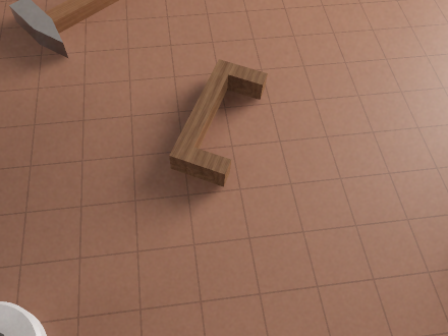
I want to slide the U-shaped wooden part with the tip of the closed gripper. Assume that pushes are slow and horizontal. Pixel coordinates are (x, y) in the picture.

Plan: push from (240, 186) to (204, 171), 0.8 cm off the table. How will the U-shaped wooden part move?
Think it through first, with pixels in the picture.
In the picture, it goes mostly left.
The center of mass is at (213, 116).
The push's line passes below the center of mass.
Pushing left, below the center of mass, turns it clockwise.
Answer: It slides, and turns clockwise by about 15° (seen from above).
